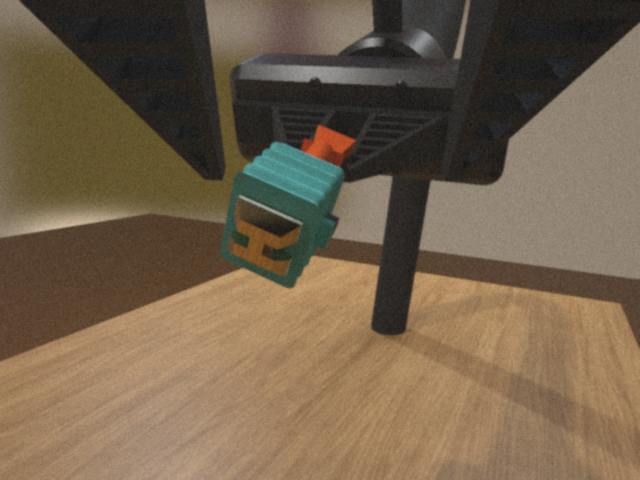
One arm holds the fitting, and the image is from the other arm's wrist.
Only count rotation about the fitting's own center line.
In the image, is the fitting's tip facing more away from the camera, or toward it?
toward
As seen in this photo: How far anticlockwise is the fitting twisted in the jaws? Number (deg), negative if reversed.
-19
